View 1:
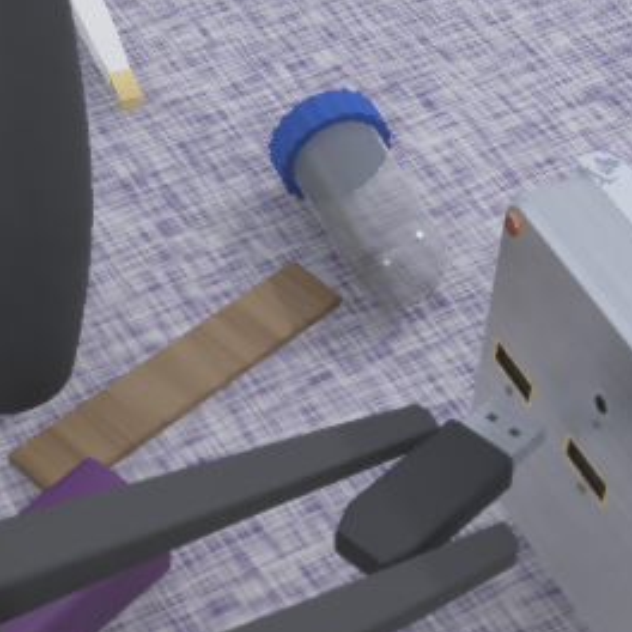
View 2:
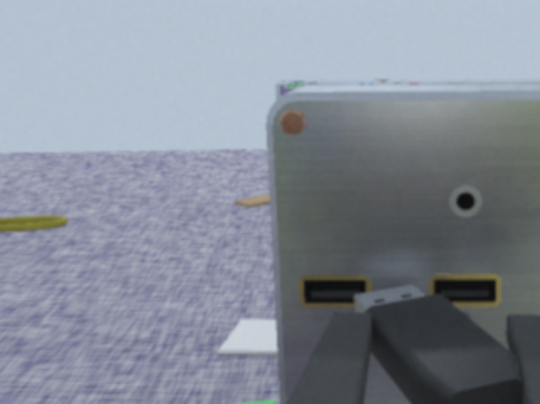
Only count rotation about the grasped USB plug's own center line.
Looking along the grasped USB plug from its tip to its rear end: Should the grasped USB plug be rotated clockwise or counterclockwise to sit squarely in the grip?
Counterclockwise

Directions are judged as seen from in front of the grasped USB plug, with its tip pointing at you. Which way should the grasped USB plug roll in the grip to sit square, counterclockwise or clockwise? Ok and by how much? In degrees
4 degrees counterclockwise
